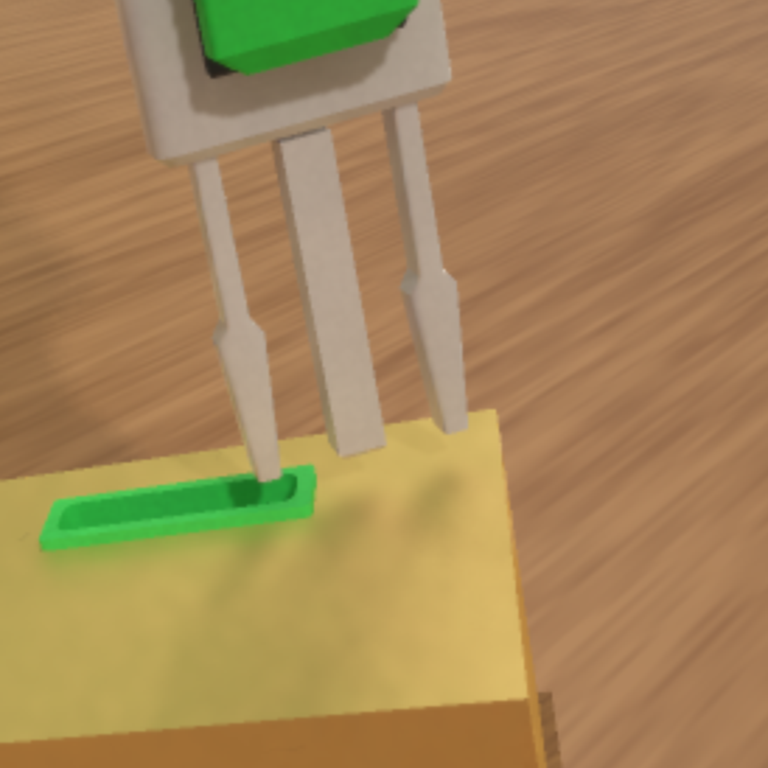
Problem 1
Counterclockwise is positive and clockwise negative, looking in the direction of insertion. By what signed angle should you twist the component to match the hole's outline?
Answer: -17°
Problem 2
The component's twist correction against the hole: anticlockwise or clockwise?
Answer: The twist correction is clockwise.
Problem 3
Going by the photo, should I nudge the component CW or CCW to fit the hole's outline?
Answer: Nudge it 17° CW.
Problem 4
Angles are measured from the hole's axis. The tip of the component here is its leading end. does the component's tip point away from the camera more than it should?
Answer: no
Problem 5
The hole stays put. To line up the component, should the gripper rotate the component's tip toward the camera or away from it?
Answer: Rotate the tip 4° away from the camera.
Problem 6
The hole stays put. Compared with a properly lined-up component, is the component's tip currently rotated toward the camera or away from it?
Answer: The tip is rotated 4° toward the camera.
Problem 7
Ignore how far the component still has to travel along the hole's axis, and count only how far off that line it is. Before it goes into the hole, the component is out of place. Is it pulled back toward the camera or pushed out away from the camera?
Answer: Pulled back
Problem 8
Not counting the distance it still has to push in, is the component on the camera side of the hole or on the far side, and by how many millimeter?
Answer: On the camera side, 1 mm.
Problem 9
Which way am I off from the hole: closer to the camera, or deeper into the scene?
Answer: Closer to the camera.
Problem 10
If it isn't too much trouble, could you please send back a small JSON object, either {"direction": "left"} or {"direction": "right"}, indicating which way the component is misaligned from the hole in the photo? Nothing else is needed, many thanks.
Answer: {"direction": "right"}
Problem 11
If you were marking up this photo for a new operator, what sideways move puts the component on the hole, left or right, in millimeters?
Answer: Left, 17 mm
